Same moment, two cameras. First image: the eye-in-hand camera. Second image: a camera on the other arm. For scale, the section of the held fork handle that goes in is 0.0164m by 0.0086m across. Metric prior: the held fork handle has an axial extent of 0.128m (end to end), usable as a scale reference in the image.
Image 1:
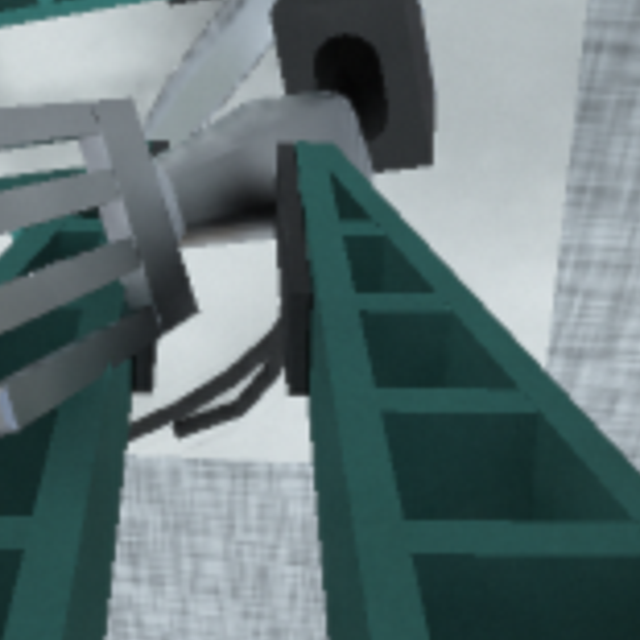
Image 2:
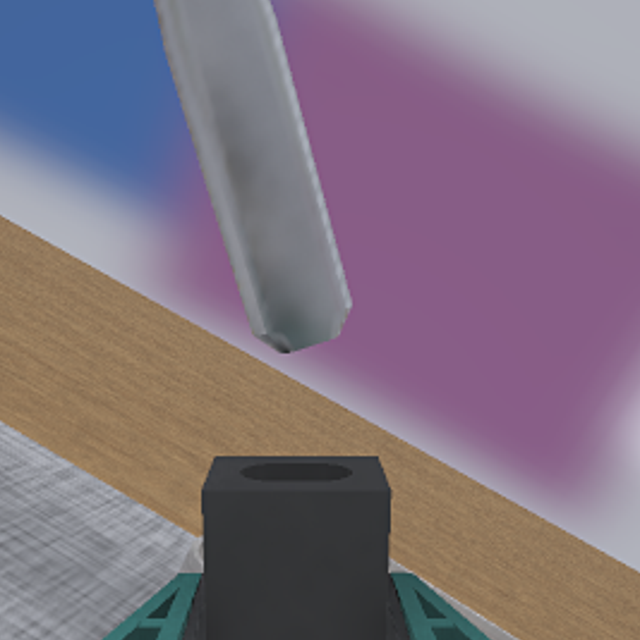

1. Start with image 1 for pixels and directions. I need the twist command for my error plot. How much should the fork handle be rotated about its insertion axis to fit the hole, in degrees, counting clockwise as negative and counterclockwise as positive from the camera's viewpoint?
-10.3°
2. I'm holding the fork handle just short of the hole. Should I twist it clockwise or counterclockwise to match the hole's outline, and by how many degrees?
Clockwise, 10.3 degrees.
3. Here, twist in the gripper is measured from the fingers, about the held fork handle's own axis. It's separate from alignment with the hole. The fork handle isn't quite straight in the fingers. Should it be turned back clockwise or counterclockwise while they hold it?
It should be turned back clockwise, 19.1 degrees.
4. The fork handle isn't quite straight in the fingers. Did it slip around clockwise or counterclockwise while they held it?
It slipped around counterclockwise, 19.1 degrees.
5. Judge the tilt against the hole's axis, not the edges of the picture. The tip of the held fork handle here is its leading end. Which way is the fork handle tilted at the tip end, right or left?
Right
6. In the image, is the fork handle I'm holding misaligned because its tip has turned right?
Yes
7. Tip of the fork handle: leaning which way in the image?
Right
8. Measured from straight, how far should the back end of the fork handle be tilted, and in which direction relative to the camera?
14.1°, away from the camera
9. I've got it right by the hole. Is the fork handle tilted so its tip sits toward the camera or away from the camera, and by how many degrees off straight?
Tip away from the camera, 14.1°
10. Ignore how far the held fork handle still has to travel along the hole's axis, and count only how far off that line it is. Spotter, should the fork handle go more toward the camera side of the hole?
Yes
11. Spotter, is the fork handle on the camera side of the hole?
No
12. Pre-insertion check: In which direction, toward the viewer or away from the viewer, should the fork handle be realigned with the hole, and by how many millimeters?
Toward the viewer, 2.1 mm
